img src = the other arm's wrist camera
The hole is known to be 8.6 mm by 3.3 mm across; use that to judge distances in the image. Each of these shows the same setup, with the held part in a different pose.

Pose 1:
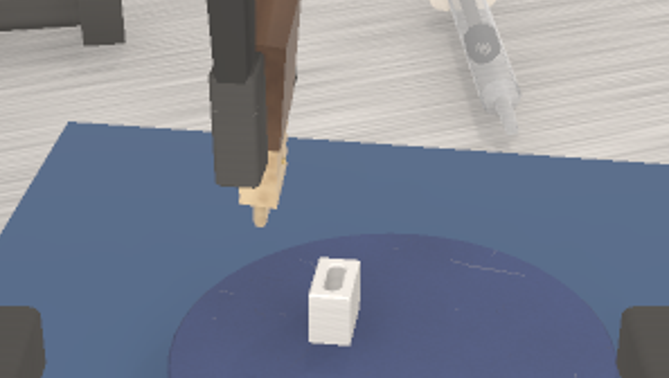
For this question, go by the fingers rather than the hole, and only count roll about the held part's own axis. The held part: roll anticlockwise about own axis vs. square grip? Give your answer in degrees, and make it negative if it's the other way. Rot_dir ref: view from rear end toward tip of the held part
1

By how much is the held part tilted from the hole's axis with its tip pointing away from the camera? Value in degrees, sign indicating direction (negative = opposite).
16

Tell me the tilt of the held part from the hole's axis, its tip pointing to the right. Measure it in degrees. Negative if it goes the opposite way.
-2
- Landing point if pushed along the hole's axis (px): [265, 270]

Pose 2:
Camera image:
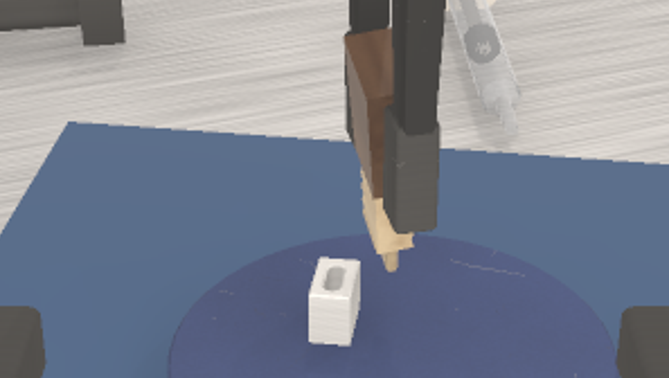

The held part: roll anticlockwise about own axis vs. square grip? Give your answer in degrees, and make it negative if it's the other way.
-1

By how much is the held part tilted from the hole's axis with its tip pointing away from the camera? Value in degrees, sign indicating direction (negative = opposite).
14

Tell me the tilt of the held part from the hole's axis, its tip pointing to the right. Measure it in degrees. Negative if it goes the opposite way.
2
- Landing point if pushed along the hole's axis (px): [388, 263]
